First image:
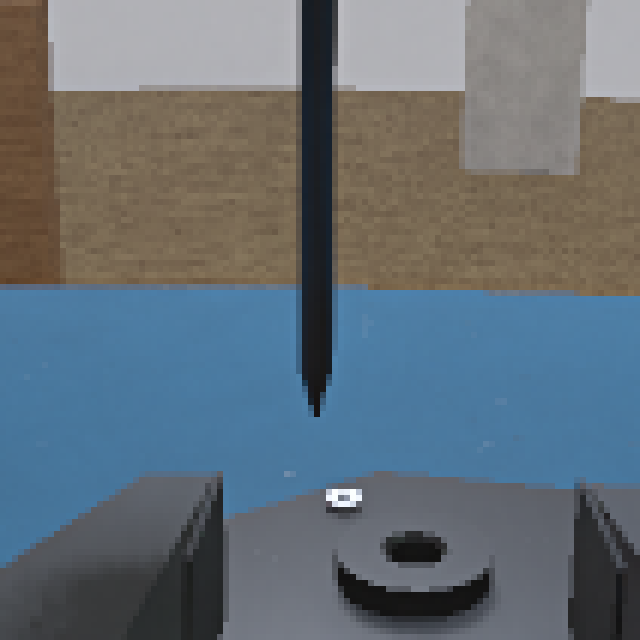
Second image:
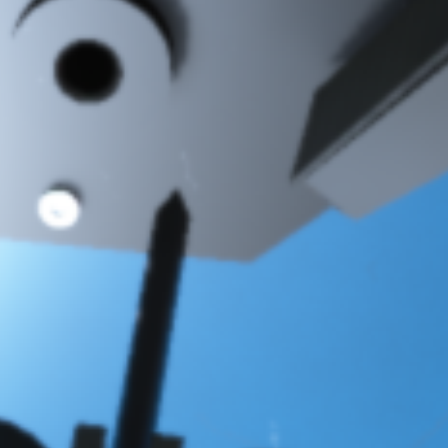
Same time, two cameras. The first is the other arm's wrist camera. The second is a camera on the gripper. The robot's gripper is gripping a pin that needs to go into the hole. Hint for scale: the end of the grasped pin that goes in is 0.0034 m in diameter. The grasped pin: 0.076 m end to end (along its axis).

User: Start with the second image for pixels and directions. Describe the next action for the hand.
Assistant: Shift the pin 11.0 mm left and 1.2 mm to the near side. Then push it straight in.
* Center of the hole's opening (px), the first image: (415, 548)
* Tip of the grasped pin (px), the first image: (315, 416)
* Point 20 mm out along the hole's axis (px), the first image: (420, 376)
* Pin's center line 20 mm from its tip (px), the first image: (316, 220)
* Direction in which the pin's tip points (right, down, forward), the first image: [-0.03, 0.88, 0.48]
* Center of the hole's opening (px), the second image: (88, 71)
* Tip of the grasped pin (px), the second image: (177, 190)
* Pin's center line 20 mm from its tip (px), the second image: (157, 305)
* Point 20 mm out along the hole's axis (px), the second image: (62, 170)
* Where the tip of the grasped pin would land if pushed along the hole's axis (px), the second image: (191, 103)
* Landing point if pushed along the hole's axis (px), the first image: (317, 567)
